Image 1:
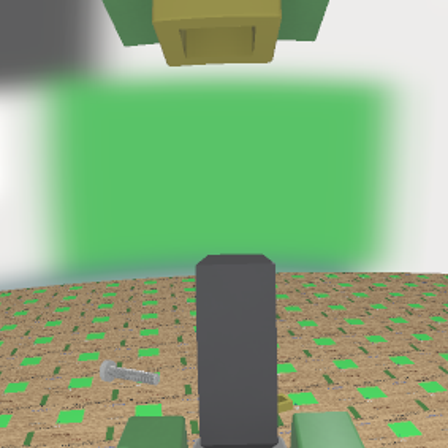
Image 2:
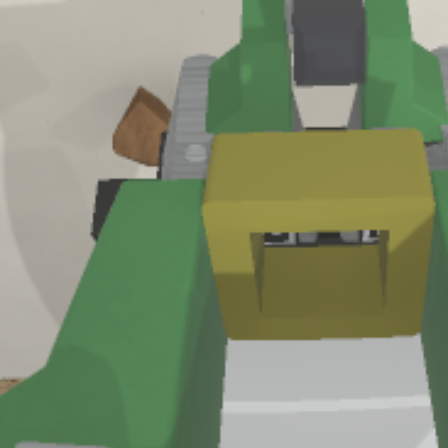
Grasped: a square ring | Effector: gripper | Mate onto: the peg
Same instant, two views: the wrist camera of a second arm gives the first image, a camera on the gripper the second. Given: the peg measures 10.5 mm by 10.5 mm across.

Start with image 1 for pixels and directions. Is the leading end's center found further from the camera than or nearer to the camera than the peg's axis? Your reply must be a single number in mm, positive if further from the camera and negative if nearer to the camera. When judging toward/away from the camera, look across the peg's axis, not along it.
0.3
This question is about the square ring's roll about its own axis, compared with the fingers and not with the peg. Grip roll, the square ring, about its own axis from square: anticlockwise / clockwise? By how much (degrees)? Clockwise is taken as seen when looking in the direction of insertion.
0°
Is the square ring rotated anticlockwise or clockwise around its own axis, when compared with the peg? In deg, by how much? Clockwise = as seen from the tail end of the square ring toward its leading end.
0°
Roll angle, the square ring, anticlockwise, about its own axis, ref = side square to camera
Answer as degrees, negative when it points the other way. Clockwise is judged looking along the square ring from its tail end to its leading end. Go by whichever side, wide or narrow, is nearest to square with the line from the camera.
-1
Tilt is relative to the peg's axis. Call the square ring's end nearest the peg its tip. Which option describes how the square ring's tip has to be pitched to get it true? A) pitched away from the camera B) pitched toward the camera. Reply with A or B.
B
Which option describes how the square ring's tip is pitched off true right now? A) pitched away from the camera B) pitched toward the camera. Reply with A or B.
A
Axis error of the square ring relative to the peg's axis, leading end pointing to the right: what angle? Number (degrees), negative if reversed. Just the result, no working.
1
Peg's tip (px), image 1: (235, 258)
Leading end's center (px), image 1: (218, 42)
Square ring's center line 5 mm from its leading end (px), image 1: (217, 17)
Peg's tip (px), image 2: (330, 57)
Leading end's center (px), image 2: (319, 205)
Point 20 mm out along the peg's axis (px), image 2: (335, 124)
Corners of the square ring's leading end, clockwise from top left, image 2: (211, 131), (422, 126), (410, 266), (233, 271)
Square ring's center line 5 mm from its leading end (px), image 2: (320, 243)
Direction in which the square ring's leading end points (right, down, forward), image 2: [-0.03, -0.60, 0.80]
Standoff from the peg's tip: 36.7 mm
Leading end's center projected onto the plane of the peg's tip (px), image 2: (314, 55)
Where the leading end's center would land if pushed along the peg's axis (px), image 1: (219, 258)
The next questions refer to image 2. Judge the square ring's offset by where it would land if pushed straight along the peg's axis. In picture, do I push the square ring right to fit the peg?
Yes
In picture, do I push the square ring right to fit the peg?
Yes
